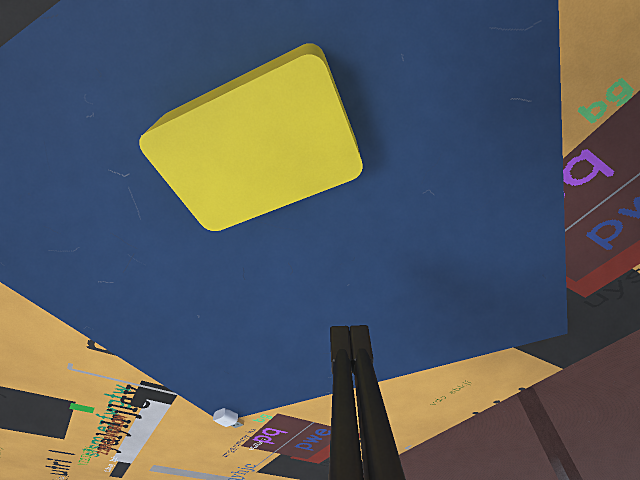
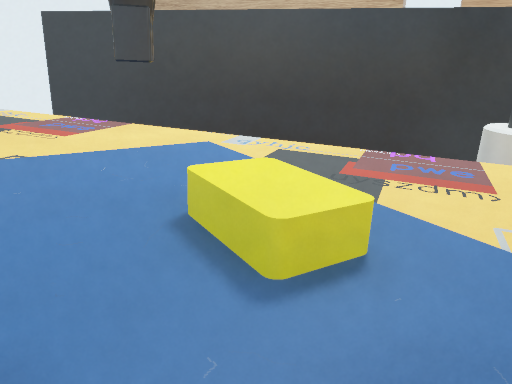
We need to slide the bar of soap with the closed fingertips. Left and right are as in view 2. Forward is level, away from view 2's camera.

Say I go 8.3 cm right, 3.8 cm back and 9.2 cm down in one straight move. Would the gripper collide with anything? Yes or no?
Yes
